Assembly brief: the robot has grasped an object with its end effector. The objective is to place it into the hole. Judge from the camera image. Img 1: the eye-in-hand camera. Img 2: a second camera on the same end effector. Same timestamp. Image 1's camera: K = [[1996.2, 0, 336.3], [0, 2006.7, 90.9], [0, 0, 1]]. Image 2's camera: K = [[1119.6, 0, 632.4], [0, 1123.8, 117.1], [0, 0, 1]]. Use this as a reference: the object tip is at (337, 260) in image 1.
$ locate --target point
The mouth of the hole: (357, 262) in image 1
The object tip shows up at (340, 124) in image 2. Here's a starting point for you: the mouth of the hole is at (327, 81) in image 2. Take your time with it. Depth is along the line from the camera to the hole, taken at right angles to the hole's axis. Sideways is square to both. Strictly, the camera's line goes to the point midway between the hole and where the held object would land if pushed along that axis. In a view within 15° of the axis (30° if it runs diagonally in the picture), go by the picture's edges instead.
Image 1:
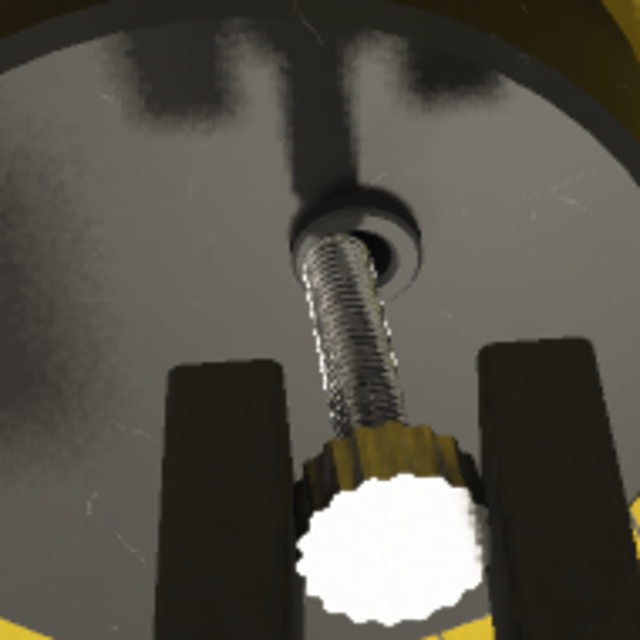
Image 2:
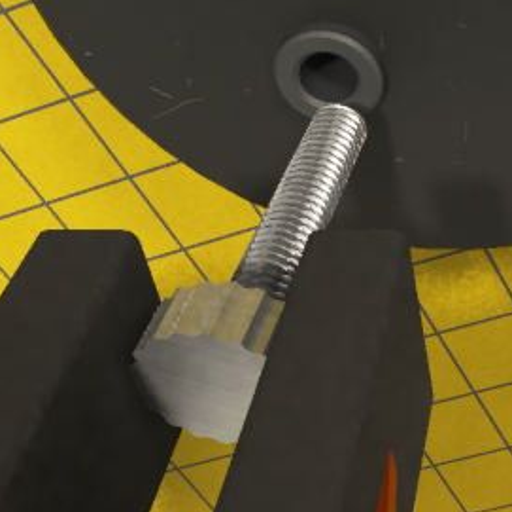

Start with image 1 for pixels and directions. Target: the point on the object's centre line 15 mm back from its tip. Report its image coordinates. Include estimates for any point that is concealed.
(364, 395)
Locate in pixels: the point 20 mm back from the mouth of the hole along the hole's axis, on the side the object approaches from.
(373, 463)
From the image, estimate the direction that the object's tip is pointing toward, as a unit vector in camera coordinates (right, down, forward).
[-0.12, -0.52, 0.85]
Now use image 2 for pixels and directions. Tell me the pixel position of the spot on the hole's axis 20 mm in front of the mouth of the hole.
(264, 222)
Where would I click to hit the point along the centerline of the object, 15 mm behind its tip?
(284, 243)
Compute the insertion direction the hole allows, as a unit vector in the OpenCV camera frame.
[0.01, -0.55, 0.83]
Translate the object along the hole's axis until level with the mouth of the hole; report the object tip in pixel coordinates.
(347, 107)
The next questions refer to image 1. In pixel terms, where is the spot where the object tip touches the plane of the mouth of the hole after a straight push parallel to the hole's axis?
(335, 234)
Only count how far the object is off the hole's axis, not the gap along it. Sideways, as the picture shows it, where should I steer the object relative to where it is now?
Further right
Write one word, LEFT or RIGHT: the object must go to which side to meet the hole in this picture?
RIGHT
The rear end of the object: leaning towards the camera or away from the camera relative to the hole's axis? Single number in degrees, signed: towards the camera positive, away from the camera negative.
5
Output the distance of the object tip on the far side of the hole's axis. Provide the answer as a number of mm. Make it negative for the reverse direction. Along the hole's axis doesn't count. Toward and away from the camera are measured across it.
-2.8
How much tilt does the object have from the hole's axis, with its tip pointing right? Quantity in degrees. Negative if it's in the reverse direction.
-5
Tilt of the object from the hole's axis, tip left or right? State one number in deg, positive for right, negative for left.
-5
